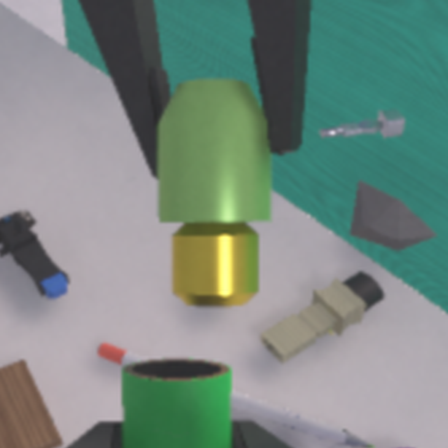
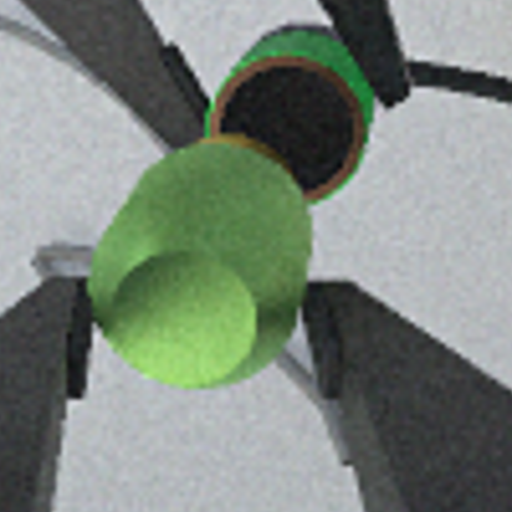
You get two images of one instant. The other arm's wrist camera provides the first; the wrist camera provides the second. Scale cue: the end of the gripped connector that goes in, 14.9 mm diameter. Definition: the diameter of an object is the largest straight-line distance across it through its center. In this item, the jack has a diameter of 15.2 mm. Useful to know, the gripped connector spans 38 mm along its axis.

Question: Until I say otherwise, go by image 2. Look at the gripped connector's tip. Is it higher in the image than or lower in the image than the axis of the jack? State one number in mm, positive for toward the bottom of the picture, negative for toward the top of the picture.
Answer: 5.0

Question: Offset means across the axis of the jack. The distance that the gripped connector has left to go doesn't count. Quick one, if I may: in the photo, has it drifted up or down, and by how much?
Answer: Down, 5.0 mm

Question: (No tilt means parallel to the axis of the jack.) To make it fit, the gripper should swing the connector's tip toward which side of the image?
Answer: Right

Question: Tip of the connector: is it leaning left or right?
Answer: Left.

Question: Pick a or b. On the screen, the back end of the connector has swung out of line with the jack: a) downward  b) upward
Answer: a

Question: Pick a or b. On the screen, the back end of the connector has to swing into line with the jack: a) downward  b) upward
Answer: b

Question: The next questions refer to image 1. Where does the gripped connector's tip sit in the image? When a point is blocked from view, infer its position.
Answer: (215, 304)

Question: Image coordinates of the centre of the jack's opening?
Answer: (176, 369)

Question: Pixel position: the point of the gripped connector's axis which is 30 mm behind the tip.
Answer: (214, 128)

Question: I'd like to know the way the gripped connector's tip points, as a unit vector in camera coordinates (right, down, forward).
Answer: [0.01, 1.00, -0.08]

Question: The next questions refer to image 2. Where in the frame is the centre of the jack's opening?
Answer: (286, 131)

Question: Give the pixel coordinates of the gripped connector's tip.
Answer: (232, 196)

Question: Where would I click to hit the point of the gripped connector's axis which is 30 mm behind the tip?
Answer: (194, 289)

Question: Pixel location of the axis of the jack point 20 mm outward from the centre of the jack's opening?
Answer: (266, 172)

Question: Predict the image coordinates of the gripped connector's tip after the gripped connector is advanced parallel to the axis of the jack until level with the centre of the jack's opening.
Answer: (245, 172)

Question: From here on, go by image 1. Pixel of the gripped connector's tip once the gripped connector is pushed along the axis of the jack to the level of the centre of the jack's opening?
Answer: (215, 366)

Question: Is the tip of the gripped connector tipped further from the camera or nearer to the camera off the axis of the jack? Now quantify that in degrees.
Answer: Nearer, 2°

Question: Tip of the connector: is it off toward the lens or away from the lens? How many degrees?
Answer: Toward the lens, 2°

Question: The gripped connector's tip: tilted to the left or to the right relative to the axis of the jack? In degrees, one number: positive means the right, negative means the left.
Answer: 1

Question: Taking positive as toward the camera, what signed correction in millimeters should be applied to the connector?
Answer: +2.1 mm

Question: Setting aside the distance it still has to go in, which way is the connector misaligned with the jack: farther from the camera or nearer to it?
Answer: Farther
